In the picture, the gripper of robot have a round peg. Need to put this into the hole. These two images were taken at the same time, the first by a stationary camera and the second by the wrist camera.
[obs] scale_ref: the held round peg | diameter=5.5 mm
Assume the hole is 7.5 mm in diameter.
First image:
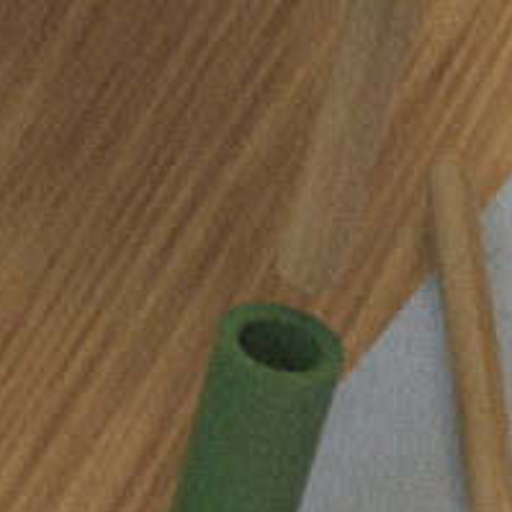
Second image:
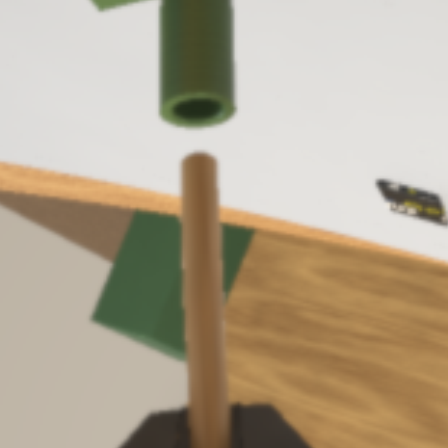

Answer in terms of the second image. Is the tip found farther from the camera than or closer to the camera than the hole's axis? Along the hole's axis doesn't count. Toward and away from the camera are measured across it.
farther
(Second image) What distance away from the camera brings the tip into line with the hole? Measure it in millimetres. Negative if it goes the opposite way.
-0.9
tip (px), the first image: (305, 281)
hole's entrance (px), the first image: (281, 342)
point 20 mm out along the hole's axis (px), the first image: (336, 148)
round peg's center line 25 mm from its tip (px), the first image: (377, 26)
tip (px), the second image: (198, 157)
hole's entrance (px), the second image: (197, 111)
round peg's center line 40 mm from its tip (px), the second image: (210, 428)
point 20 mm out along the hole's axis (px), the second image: (201, 236)
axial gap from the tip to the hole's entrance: 7.2 mm
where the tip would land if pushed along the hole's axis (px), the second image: (197, 114)
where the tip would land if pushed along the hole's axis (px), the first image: (285, 348)
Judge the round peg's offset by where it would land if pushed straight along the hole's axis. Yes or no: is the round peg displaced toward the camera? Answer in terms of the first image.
Yes
